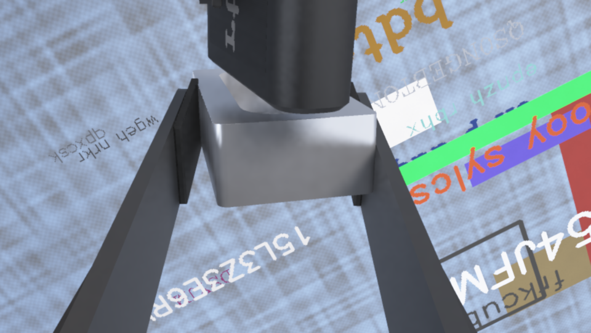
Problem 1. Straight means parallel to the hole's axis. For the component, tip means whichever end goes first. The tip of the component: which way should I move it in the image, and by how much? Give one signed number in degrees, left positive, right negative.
-3.1°
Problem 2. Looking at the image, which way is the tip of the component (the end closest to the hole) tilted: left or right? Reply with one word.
left
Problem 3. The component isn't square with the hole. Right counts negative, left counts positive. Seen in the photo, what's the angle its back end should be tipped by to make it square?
3.1°
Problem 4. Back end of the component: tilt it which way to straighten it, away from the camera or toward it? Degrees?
Away from the camera, 2.9°
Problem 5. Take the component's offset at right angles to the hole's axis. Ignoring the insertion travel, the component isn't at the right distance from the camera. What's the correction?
Move it farther from the camera.
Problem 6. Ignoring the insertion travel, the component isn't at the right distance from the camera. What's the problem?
It's too close to the camera.
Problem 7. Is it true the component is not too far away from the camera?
Yes
